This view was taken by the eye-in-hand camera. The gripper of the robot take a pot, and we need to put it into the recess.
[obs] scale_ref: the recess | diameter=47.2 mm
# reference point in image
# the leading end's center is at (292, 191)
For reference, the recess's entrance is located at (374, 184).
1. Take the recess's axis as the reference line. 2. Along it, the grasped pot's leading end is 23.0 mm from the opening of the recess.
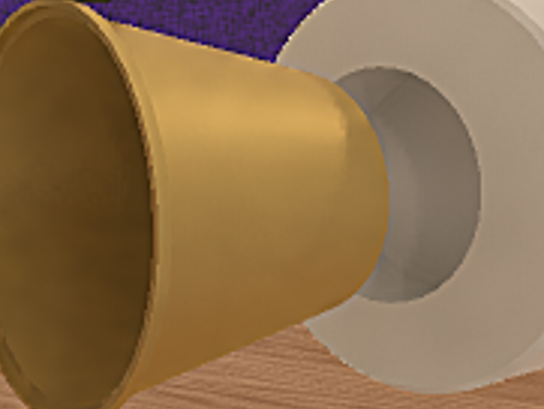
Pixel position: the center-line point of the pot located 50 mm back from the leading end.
(52, 208)

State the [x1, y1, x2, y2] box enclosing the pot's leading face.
[216, 71, 389, 312]

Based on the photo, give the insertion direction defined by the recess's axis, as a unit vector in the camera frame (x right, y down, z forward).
[0.84, -0.01, 0.54]

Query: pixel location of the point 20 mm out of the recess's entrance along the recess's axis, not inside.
(302, 189)

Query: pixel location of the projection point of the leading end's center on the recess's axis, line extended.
(291, 190)

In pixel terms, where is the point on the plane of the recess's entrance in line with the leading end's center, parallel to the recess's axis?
(376, 185)

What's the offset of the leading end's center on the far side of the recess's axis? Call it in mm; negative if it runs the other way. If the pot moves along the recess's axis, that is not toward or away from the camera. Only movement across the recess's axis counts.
-0.3

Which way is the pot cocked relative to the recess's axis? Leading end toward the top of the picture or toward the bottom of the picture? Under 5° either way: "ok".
ok
